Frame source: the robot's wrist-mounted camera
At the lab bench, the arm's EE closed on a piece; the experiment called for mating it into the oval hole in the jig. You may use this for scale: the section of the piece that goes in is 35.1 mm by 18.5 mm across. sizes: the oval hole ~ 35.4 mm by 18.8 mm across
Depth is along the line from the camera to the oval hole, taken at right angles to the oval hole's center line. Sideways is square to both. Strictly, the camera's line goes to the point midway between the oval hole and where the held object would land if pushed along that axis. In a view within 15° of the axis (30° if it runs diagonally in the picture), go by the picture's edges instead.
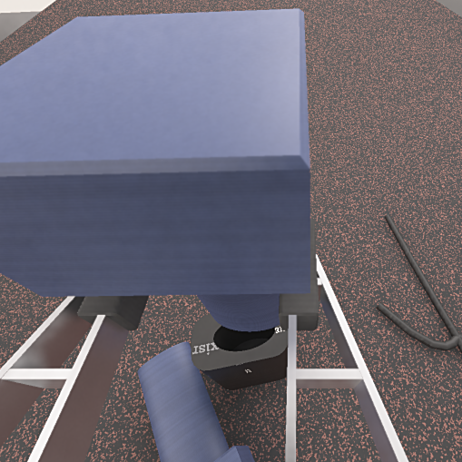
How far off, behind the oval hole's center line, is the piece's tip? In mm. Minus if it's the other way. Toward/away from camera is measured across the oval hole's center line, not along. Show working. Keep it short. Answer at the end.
Leading end at [252, 309], oval hole at [244, 332]
Gap along the axis ≈ 48.2 mm
Pushed straight in, it lands at [262, 339]
Its miss has a component of 15.3 px toward the viewer
Scale that way ≈ 1.79 px/mm
Offset = 15.3 / 1.79 = 8.5 mm
Final answer: -8.5
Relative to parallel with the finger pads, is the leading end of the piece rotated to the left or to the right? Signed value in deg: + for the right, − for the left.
2
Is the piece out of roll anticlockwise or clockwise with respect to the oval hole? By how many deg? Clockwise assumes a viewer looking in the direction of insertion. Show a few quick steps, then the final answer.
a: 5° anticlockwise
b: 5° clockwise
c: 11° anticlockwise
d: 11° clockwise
Across its leading end, its midline runs from [212, 309] to [291, 308]
Matched to the oval hole, that would run from [211, 317] to [291, 301]
So it's rolled about 11° clockwise
Final answer: d
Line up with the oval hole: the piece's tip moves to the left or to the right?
left
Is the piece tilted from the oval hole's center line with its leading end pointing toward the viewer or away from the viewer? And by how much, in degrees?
toward, 1°
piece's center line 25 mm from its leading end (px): [241, 283]
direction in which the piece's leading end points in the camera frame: [0.03, 0.65, 0.76]
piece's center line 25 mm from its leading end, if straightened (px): [243, 284]
